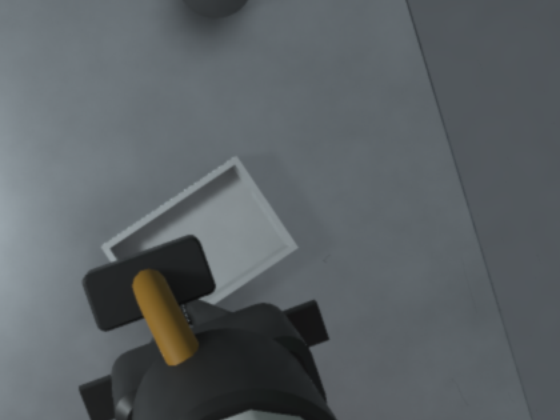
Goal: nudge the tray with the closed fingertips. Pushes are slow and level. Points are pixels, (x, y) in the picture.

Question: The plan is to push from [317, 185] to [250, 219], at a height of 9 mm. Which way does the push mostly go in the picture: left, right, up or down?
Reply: left

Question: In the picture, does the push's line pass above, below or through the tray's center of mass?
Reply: Through it

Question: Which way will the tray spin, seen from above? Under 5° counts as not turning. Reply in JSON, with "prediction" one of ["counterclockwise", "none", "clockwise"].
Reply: {"prediction": "none"}
